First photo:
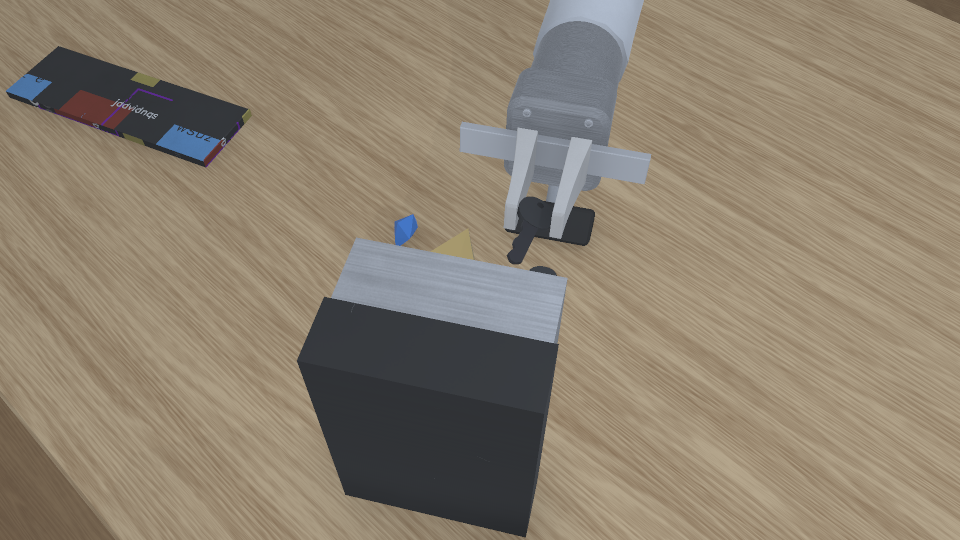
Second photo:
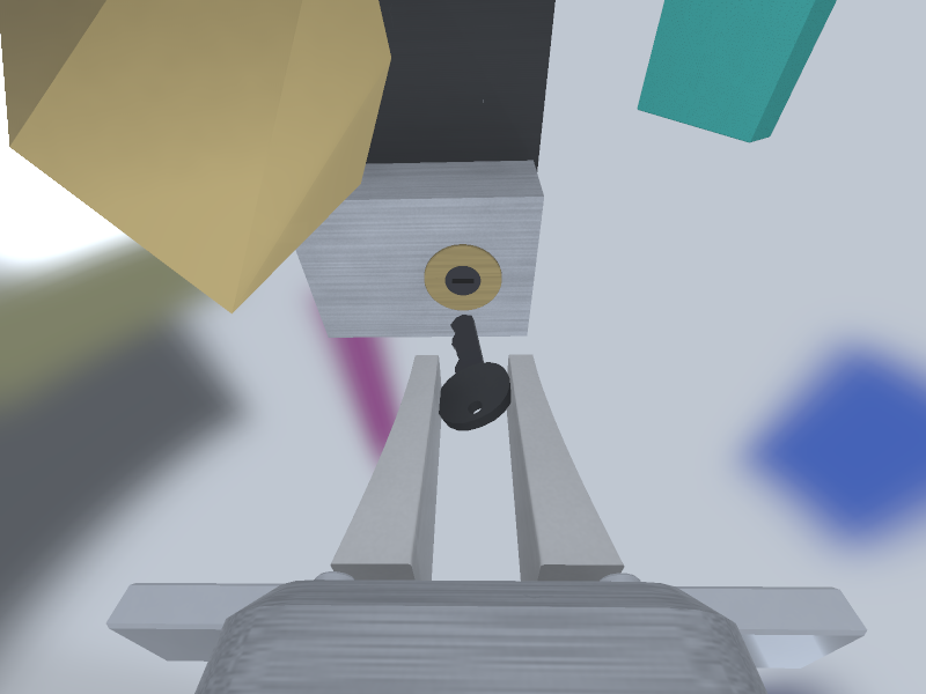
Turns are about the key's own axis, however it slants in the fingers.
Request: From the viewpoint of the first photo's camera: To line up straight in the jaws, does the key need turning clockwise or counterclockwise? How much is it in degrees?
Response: counterclockwise, 23°

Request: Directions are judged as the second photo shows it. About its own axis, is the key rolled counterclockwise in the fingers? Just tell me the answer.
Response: yes

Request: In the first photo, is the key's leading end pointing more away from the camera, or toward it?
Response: toward
